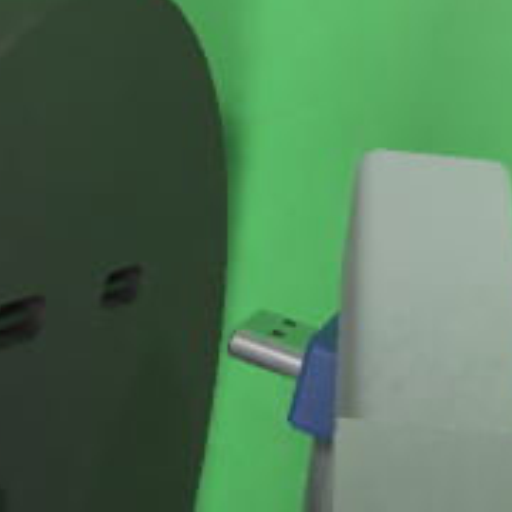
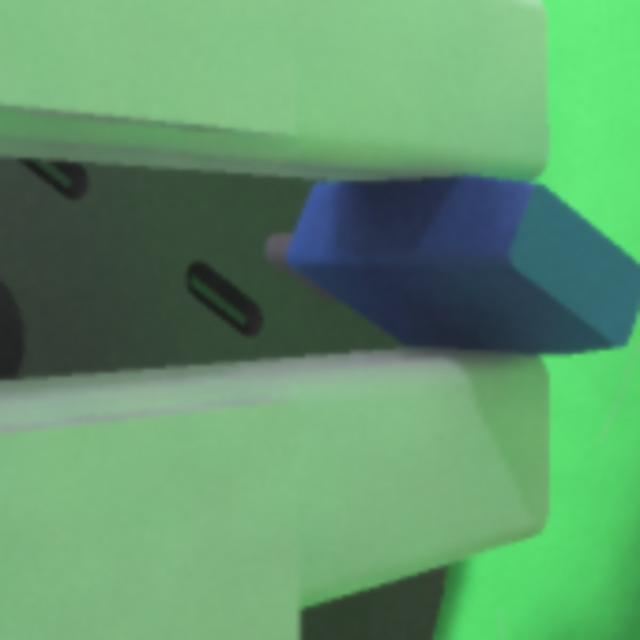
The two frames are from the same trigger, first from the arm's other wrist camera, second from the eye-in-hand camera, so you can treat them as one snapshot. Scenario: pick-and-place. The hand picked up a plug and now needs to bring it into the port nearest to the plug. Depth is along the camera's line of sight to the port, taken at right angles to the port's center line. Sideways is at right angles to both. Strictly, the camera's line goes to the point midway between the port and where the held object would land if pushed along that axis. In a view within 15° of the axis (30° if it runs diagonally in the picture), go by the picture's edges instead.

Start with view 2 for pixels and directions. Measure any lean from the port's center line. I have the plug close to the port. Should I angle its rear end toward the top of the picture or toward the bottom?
Top
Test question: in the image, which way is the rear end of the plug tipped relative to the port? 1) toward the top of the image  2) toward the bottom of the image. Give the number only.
2
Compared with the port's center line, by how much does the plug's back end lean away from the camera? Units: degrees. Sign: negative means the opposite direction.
-7
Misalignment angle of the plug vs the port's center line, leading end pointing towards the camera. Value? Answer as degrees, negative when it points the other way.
-7
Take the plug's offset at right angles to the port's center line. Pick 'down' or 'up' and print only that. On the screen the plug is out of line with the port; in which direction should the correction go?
down
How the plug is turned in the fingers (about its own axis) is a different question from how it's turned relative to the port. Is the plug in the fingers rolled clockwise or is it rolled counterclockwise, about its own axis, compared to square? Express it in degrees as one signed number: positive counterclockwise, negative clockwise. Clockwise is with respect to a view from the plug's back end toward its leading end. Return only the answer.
-28
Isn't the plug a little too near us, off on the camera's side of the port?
Yes
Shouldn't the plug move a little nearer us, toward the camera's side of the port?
No
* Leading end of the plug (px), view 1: [243, 330]
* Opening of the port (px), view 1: [122, 287]
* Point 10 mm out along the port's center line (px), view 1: [227, 302]
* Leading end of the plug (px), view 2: [302, 268]
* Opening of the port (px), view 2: [224, 299]
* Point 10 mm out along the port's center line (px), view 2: [311, 281]
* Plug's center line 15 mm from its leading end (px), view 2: [440, 267]
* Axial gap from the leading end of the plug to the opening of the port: 13 mm
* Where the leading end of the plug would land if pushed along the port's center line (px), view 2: [191, 292]
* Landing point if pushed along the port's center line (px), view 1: [104, 310]
